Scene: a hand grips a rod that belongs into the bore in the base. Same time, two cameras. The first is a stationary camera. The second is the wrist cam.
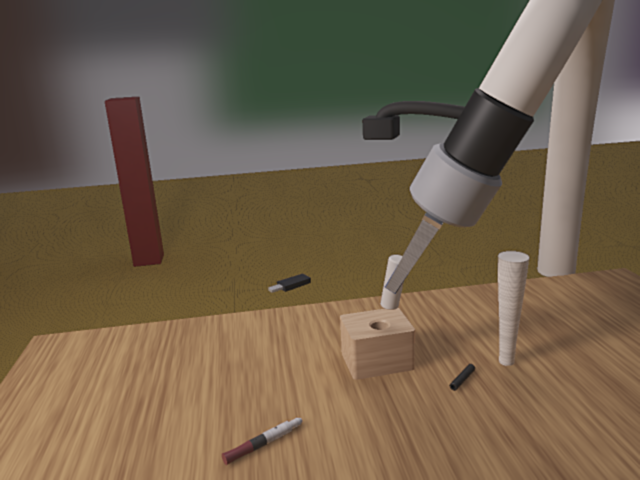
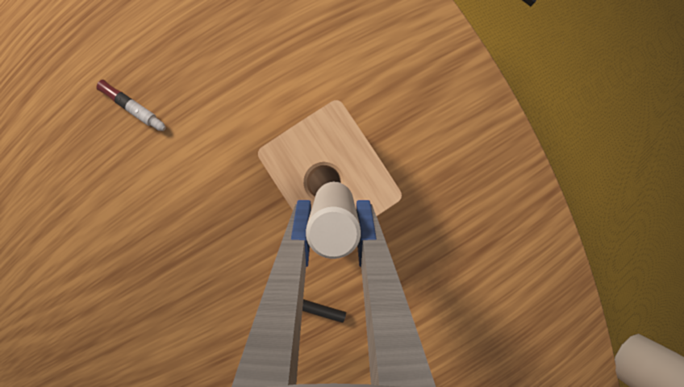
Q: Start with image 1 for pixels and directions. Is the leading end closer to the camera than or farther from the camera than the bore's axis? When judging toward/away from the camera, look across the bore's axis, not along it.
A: farther
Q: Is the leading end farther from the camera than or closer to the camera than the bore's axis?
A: farther
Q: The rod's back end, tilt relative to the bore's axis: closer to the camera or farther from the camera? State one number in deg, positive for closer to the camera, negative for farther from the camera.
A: 3
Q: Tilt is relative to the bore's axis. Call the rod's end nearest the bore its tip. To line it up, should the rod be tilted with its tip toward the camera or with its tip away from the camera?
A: Tilt it 3° with its tip toward the camera.
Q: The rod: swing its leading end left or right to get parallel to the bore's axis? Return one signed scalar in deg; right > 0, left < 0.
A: 10
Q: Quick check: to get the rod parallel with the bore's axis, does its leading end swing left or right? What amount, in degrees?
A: right, 10°
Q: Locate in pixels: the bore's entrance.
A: [379, 324]
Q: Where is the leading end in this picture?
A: [389, 306]
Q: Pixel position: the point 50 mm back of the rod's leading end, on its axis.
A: [396, 269]
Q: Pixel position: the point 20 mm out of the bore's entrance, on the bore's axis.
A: [379, 310]
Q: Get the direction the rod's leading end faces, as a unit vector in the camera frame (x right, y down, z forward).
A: [-0.12, 0.91, 0.39]
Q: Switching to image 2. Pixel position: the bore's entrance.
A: [323, 182]
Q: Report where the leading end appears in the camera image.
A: [334, 200]
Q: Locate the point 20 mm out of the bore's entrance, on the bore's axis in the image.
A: [322, 181]
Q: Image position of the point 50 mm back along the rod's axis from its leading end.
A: [333, 224]
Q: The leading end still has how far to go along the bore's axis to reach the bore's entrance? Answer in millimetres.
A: 23.6 mm
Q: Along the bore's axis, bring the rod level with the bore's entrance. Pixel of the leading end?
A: [334, 199]
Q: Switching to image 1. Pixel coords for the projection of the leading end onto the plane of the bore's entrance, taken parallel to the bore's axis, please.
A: [389, 323]
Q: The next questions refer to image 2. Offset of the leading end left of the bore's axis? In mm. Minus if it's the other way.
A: -6.7
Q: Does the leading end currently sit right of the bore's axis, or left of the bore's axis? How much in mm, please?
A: right, 6.7 mm
